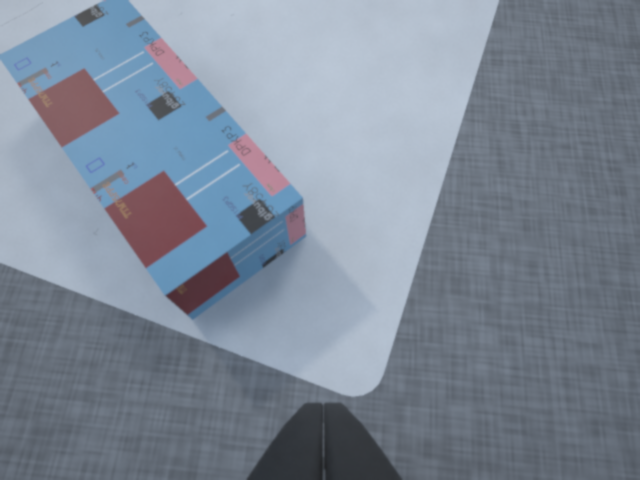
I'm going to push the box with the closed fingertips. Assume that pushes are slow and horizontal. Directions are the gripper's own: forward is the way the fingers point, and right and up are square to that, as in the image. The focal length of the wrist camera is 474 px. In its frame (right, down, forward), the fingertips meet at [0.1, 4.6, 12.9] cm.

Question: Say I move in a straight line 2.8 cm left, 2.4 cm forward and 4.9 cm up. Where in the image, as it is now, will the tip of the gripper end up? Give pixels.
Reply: [234, 228]

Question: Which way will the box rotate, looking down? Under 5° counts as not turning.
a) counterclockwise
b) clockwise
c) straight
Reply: c

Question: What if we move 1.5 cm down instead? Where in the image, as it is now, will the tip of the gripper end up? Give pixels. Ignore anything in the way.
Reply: [323, 461]

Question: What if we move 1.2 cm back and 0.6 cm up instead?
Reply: [323, 406]

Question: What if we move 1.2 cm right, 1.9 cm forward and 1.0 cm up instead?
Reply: [361, 353]

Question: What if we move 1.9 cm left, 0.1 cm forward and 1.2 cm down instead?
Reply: [254, 453]
